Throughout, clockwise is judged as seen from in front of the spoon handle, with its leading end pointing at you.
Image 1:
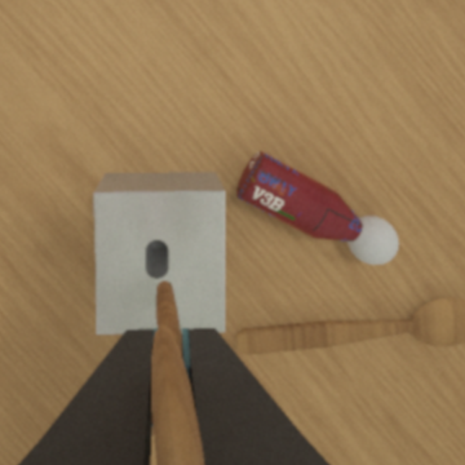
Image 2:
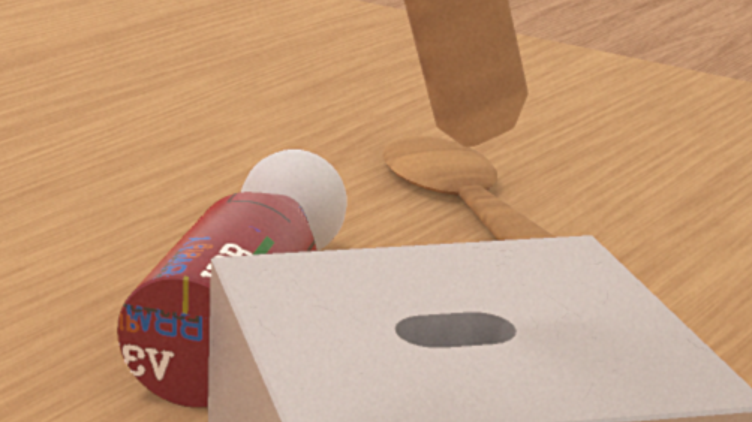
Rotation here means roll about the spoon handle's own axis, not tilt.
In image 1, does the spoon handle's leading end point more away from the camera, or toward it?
Away
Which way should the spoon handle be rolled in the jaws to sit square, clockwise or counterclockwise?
Counterclockwise
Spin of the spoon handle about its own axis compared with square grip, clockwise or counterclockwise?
Clockwise
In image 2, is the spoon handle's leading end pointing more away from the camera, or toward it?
Away
